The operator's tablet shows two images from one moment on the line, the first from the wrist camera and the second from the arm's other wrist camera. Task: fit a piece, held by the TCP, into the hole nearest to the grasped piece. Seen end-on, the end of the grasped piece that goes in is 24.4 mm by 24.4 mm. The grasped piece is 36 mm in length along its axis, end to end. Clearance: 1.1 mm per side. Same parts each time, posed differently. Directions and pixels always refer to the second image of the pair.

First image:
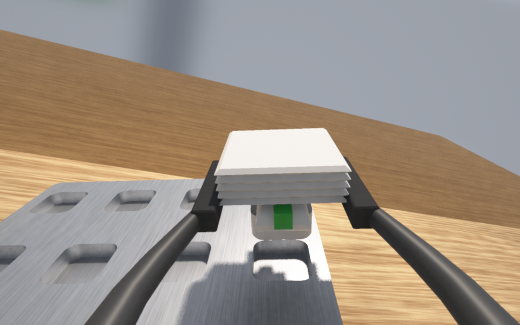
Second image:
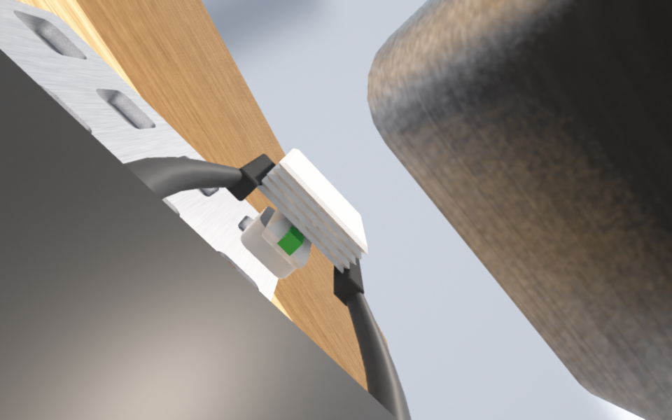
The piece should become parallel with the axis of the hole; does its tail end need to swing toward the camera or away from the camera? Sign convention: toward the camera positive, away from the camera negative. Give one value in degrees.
0
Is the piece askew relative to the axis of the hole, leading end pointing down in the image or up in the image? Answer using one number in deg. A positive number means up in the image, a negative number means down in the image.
0
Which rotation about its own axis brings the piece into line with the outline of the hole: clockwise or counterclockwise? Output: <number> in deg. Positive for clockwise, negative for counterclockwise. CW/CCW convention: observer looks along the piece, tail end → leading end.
0
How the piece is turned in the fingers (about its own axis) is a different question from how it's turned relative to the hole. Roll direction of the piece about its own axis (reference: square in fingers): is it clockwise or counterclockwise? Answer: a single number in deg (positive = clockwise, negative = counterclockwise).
0
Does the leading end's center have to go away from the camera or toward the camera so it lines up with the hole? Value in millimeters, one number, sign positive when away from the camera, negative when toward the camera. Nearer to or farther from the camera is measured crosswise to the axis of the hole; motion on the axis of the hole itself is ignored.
0.0
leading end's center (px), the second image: [265, 250]

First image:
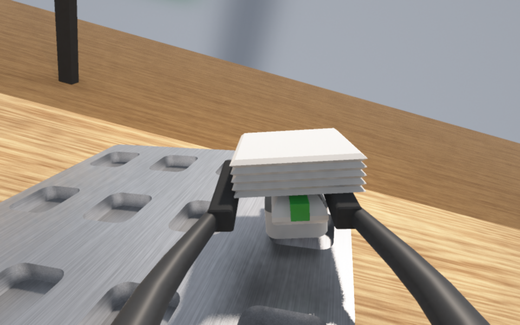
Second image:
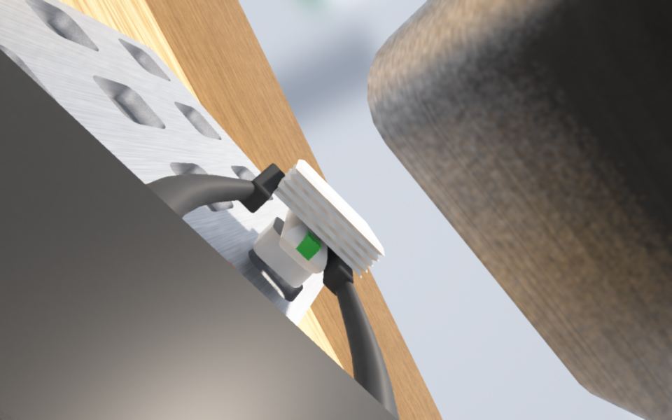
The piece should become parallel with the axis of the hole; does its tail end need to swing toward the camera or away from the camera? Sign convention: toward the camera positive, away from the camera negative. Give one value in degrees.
+5
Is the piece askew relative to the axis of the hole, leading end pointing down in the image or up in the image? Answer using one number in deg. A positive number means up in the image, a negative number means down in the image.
-3
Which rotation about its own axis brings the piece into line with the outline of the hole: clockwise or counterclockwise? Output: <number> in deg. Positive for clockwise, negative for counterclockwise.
+13
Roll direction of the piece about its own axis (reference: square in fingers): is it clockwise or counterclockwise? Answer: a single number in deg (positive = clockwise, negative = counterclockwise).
0
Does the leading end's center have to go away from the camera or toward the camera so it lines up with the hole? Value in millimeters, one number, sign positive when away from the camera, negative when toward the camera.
+3.2
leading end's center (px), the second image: [276, 261]
